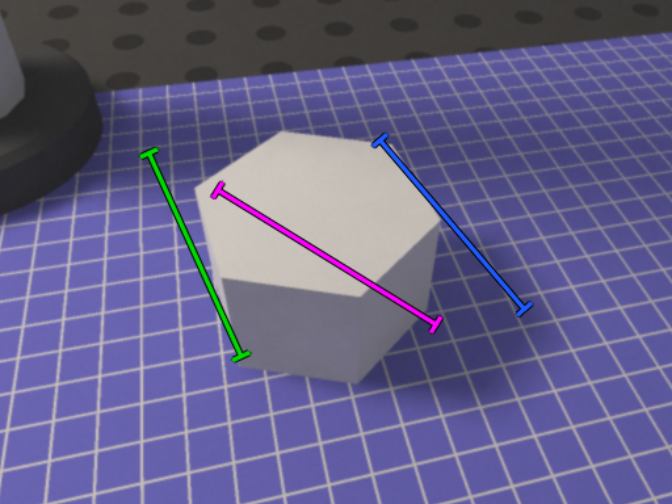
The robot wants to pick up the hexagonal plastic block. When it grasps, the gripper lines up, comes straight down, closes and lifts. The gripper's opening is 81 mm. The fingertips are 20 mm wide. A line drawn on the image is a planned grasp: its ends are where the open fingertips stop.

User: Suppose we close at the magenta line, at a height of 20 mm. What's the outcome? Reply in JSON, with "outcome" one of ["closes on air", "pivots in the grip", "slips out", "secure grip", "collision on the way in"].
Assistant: {"outcome": "secure grip"}
